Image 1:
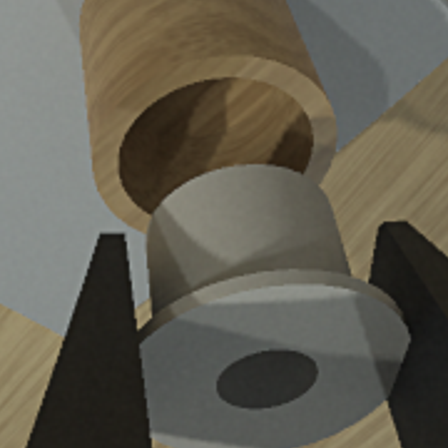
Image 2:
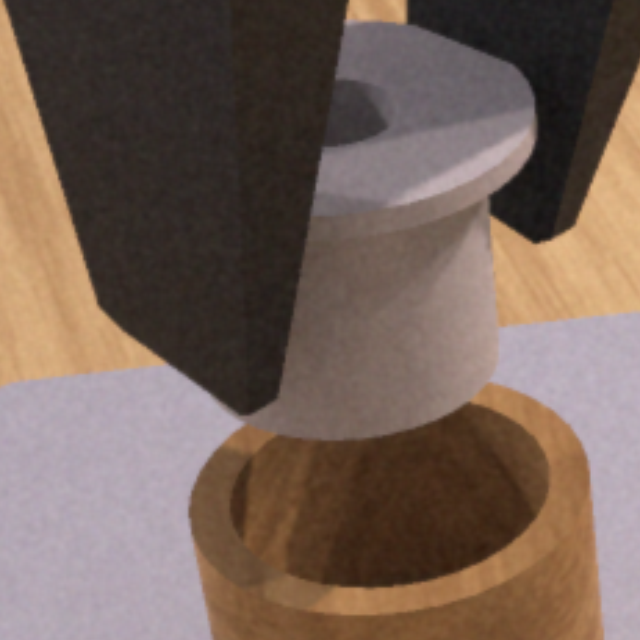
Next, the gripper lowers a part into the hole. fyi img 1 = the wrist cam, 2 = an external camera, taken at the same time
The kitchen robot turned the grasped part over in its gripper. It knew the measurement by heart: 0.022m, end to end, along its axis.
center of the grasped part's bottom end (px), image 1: x=240, y=234
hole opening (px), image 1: x=216, y=157
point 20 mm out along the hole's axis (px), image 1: x=244, y=269
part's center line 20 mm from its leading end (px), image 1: x=264, y=366
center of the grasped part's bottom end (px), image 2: x=352, y=357
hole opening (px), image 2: x=391, y=487
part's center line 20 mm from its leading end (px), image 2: x=328, y=135
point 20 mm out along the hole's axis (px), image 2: x=363, y=284
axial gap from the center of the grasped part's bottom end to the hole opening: 12.9 mm
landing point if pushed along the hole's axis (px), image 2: x=371, y=486
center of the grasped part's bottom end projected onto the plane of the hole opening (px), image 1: x=222, y=164

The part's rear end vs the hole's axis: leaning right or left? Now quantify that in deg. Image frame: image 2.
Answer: right, 2°

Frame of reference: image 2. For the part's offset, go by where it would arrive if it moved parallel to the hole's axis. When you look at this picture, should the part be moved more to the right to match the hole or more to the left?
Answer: right

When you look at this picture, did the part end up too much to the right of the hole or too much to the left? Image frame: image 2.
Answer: left

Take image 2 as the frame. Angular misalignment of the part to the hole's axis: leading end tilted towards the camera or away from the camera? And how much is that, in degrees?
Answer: towards, 2°
